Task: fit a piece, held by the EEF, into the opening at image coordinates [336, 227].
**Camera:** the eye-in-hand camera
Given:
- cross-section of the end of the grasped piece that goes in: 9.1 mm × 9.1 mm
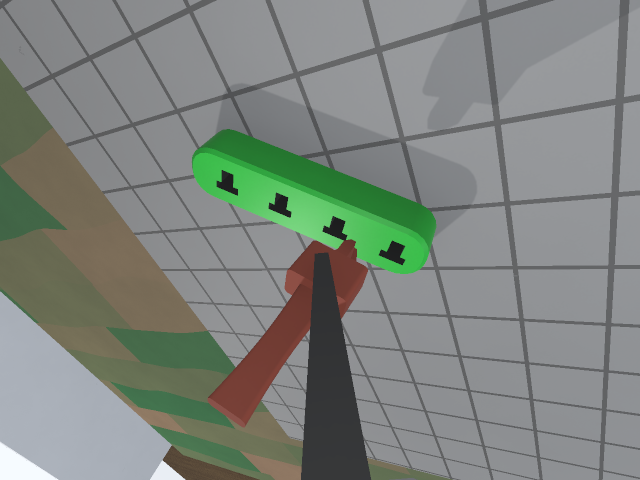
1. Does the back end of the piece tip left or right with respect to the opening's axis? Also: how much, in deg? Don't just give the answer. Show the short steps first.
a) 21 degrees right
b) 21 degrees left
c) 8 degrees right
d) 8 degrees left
Tip at (352, 244)
50 mm back along its center line: (275, 346)
If it were straight, that would be at (296, 357)
The difference has a component of 23.6 px left
At about 3.52 px/mm, that's 23.6 / 3.52 = 6.7 mm
Its back end leans asin(6.7 / 50) = 8° that way, so its tip points right
=> d

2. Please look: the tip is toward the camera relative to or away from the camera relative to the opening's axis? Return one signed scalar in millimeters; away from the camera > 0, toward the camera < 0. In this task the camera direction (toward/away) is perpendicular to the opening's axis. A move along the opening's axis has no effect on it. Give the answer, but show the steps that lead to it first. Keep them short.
Tip at (352, 244), opening at (336, 227)
Gap along the axis ≈ 11.6 mm
Pushed straight in, it lands at (361, 225)
Its miss has a component of 13.9 px toward the camera
Scale that way ≈ 1.84 px/mm
Offset = 13.9 / 1.84 = 7.6 mm
=> -7.6

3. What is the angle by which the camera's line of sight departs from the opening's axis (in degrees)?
44

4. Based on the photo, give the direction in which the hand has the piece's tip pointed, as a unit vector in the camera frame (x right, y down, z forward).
[0.49, -0.58, 0.65]
